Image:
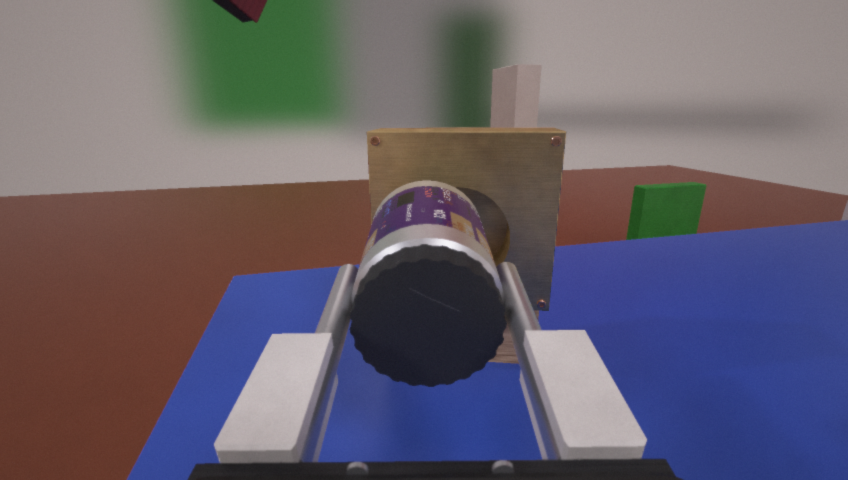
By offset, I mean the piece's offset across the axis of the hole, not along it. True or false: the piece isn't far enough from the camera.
True
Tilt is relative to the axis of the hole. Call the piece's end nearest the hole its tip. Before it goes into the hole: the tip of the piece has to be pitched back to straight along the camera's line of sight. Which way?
Away from the lens
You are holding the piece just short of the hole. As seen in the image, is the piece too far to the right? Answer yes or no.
No
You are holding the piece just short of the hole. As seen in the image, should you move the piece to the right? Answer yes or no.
Yes
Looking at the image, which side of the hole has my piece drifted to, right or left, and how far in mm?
Left, 19.3 mm
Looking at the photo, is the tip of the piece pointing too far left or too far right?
It's pointing too far left.
